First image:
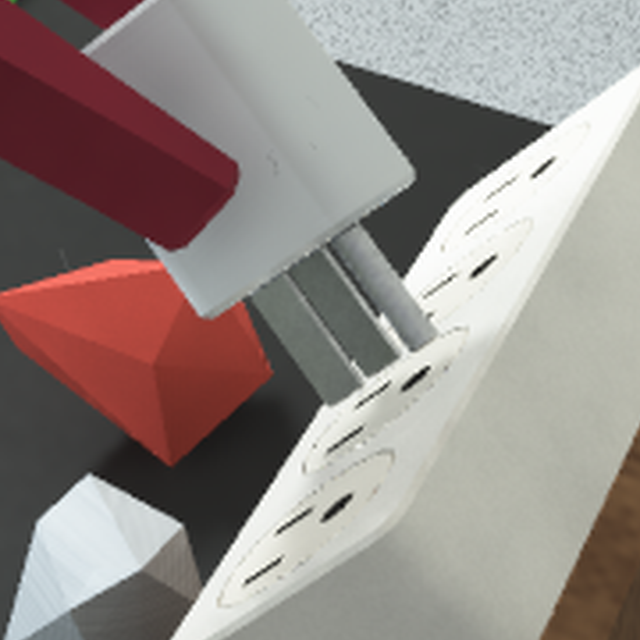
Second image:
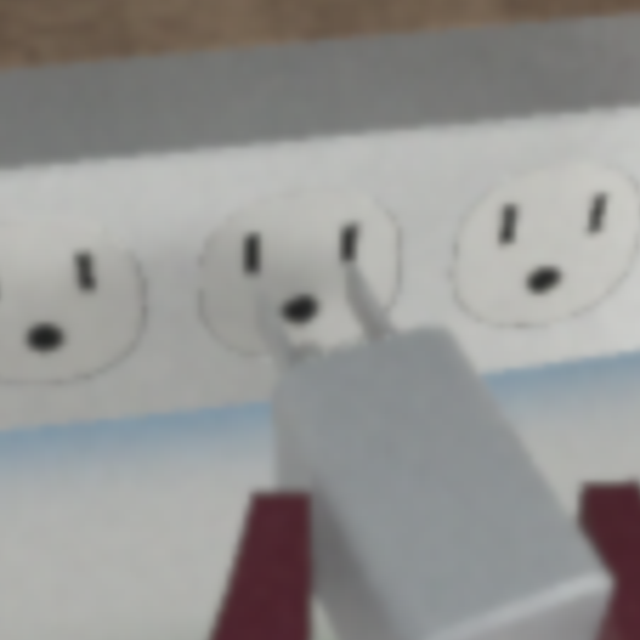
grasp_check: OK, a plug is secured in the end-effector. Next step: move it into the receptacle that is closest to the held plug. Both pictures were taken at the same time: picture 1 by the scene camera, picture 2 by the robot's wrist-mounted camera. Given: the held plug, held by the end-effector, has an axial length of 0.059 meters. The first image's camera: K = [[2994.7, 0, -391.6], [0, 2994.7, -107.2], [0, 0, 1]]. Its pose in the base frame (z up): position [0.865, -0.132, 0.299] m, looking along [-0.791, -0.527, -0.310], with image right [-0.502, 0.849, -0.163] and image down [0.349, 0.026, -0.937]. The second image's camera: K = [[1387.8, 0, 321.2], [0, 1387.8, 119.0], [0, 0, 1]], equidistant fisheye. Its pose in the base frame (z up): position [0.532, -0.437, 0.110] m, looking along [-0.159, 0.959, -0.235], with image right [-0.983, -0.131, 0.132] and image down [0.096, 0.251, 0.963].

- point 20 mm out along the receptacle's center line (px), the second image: (329, 387)
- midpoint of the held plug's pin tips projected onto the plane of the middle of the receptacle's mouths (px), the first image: (410, 382)
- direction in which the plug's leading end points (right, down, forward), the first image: [0.55, 0.80, -0.23]
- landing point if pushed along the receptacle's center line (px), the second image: (301, 305)
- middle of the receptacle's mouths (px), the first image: (384, 400)
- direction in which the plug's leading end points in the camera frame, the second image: [-0.37, -0.57, 0.73]
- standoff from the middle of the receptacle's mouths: 0.31 cm
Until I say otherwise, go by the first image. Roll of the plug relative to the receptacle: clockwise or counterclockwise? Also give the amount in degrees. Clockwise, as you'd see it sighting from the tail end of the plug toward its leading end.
1° counterclockwise
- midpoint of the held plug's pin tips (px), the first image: (394, 365)
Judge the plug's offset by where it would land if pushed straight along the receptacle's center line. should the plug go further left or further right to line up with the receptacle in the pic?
further left
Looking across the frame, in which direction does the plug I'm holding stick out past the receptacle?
To the right.
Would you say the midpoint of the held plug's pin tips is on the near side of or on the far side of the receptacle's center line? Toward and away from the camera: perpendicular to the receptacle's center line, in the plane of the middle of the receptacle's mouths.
near side
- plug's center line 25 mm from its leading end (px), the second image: (379, 459)
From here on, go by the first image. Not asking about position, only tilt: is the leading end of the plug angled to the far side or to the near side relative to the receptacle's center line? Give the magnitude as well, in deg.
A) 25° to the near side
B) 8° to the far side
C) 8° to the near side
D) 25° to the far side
C
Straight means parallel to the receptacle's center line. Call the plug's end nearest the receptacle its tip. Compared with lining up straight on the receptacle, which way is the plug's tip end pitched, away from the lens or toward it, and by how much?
Toward the lens, 8°
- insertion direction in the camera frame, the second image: [-0.19, -0.58, 0.79]
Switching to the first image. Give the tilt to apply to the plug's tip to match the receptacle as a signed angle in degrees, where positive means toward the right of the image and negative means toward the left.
+7°
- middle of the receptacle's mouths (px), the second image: (301, 278)
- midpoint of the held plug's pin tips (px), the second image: (305, 321)
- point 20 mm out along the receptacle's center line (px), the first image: (284, 291)
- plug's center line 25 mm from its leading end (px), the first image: (285, 214)
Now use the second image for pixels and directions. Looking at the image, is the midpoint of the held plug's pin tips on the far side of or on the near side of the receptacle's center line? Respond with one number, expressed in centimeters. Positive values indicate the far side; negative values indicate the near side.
0.49
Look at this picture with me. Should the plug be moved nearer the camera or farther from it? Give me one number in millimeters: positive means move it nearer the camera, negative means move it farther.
+4.9 mm
